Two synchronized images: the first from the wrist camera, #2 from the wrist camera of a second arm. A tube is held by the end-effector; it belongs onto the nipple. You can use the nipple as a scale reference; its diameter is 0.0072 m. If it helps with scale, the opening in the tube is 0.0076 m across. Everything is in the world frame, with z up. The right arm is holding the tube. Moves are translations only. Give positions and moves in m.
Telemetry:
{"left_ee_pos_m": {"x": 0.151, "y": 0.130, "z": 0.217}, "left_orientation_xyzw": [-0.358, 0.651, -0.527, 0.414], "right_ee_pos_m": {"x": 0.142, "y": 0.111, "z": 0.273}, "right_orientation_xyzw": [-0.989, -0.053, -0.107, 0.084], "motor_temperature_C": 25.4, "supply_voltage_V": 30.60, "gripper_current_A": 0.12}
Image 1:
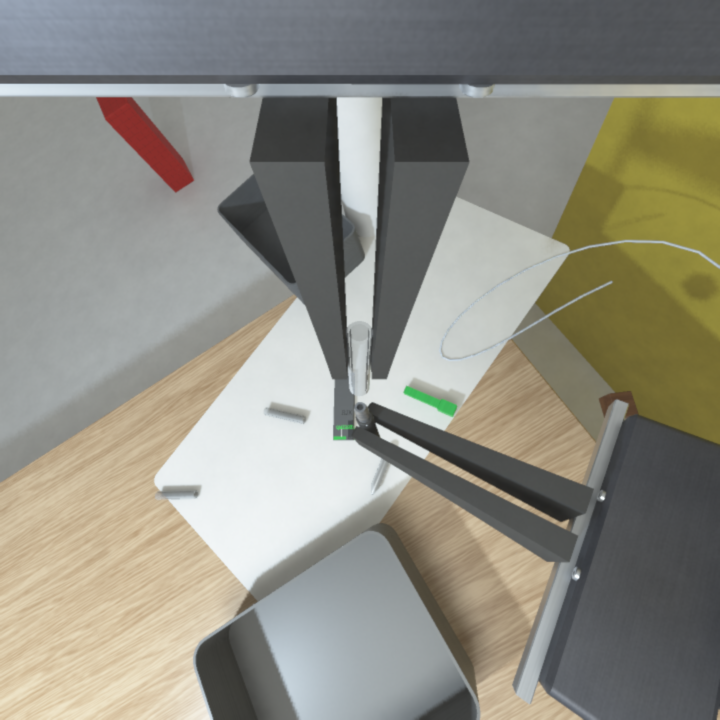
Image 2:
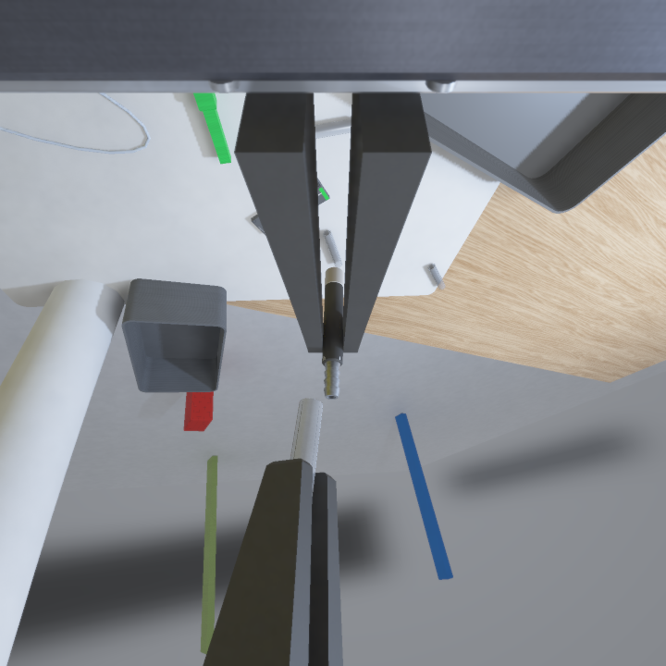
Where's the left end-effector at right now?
{"x": 0.151, "y": 0.130, "z": 0.217}

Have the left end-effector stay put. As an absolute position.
{"x": 0.151, "y": 0.130, "z": 0.217}
